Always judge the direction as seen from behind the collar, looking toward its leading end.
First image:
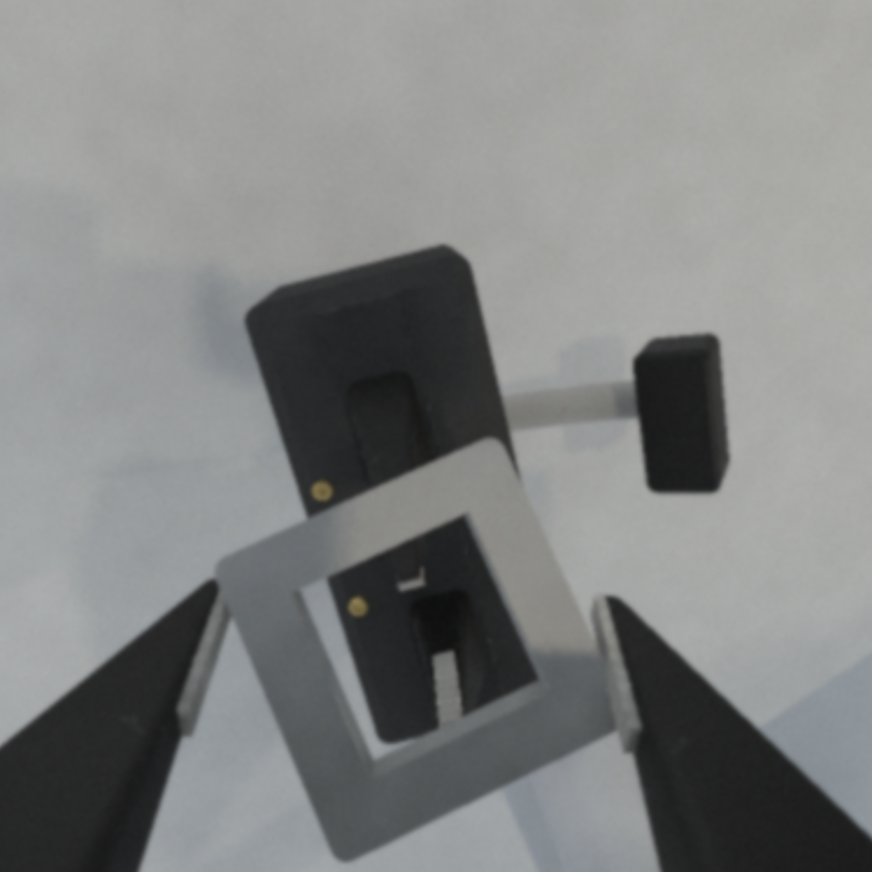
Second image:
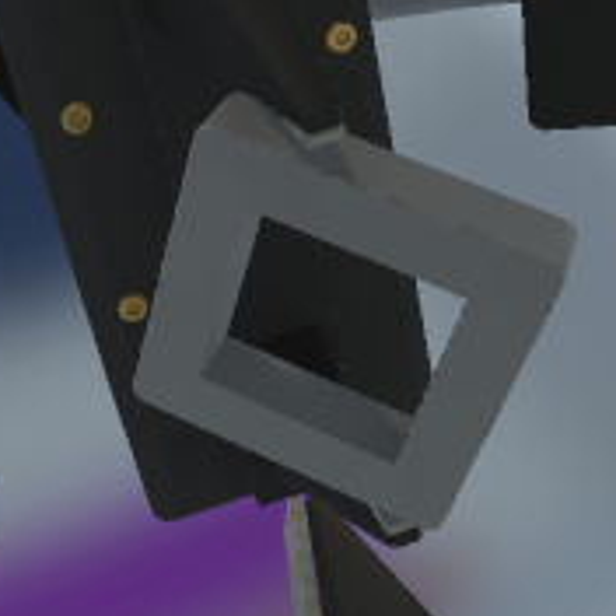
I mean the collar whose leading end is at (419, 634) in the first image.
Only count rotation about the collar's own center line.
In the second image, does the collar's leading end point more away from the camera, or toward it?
Toward
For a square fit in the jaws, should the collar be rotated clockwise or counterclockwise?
Clockwise
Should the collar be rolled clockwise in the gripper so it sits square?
Yes
